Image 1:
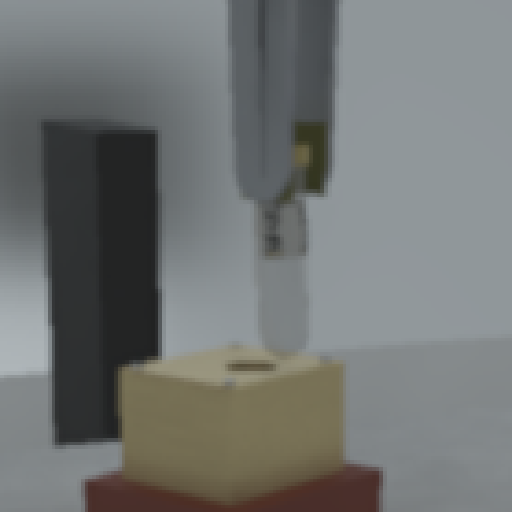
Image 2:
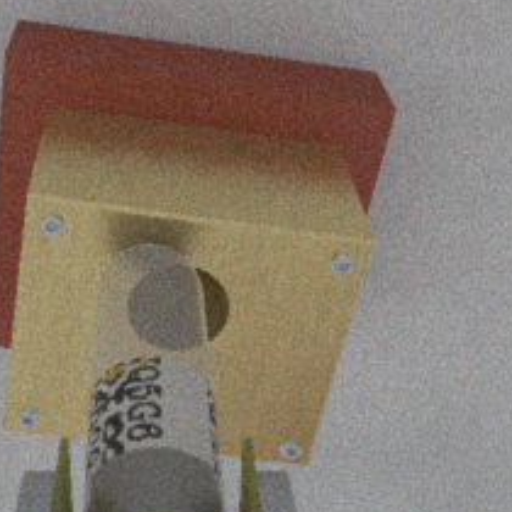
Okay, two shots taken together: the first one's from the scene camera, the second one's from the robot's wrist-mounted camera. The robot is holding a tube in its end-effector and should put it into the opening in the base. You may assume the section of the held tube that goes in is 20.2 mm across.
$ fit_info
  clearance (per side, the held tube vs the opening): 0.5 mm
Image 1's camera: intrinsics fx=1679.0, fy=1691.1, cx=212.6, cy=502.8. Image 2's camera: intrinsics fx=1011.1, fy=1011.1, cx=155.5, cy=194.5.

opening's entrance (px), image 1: x=251, y=366
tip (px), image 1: x=284, y=357
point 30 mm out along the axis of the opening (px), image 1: x=250, y=291
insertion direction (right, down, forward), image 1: [0.01, 0.96, 0.27]
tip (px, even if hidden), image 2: x=149, y=268
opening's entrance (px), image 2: x=178, y=308
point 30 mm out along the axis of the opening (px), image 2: x=181, y=403
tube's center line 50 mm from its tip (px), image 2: x=152, y=448
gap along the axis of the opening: 4.0 mm
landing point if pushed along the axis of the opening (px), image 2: x=149, y=258
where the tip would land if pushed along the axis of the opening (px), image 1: x=284, y=367
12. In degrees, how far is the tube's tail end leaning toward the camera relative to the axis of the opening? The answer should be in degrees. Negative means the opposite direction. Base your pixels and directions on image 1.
0
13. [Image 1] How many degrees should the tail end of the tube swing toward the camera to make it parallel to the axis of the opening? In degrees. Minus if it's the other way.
0
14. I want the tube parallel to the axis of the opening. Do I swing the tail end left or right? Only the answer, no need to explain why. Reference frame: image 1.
right
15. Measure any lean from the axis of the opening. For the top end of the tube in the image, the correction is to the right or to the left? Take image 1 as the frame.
right
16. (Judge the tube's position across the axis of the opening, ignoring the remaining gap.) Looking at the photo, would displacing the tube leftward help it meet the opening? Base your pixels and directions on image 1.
Yes
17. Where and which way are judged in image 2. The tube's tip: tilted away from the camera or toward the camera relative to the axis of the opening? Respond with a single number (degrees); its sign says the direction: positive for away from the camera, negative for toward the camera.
-2
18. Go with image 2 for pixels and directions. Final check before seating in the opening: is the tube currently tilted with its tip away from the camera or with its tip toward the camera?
It is tilted with its tip 2° toward the camera.
